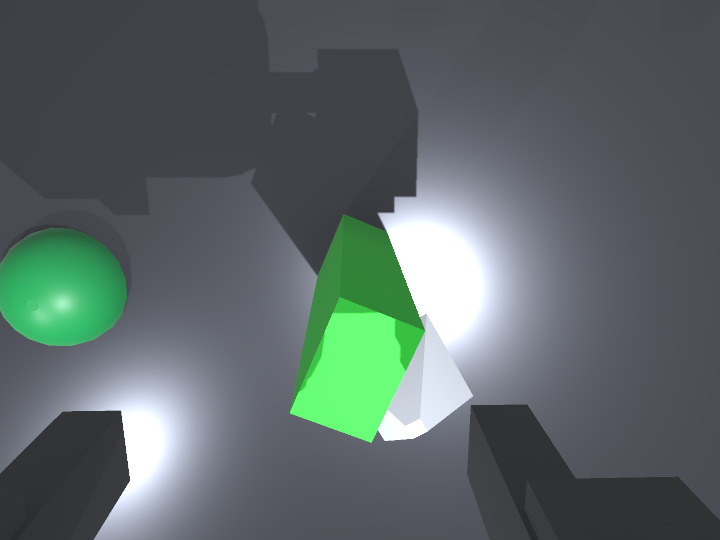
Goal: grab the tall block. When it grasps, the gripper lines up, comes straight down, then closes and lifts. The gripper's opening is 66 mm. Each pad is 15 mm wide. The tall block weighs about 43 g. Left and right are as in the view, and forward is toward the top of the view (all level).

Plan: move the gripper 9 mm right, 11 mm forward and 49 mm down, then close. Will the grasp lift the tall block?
Yes

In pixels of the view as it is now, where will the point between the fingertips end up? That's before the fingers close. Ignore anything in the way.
(345, 305)

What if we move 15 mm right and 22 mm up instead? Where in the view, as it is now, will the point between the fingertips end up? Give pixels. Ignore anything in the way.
(381, 518)

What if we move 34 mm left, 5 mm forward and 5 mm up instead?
(107, 434)

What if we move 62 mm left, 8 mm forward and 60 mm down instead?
(107, 303)

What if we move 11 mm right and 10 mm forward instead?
(352, 391)
